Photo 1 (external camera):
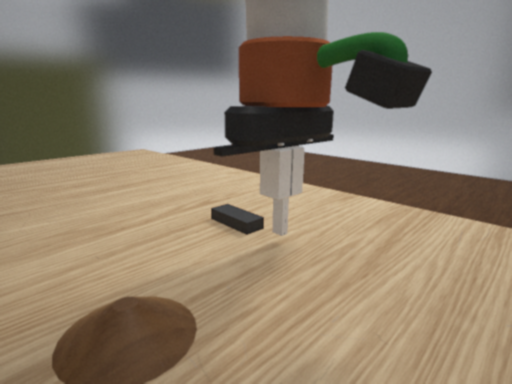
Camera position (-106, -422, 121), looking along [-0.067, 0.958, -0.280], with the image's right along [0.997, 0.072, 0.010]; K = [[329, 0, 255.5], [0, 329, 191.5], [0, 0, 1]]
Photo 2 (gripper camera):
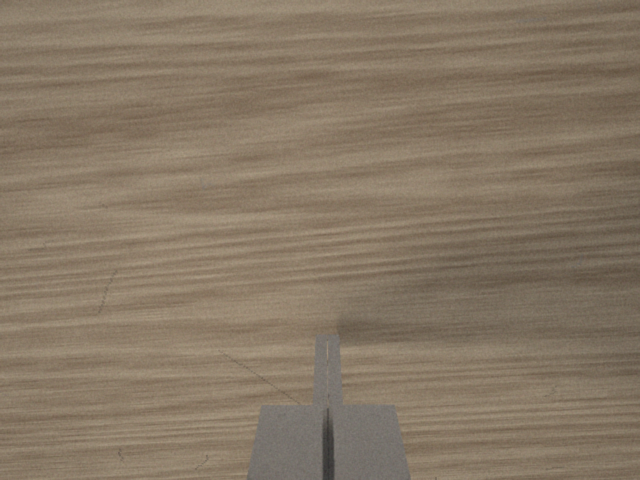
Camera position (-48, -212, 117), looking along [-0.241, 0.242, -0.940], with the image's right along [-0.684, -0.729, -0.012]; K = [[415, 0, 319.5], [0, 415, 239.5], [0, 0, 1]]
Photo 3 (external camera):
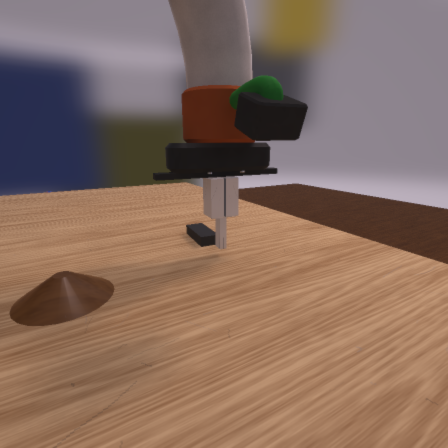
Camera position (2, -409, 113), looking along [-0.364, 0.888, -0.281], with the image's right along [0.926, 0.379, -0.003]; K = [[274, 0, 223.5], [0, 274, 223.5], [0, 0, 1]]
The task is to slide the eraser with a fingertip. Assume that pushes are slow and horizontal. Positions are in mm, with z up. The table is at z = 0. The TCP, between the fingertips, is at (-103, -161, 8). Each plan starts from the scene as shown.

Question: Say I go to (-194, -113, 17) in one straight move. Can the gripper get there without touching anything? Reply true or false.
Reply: false

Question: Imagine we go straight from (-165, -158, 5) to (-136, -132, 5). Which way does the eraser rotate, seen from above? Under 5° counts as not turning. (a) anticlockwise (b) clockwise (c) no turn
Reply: a

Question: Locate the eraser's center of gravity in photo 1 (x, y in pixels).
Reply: (236, 218)
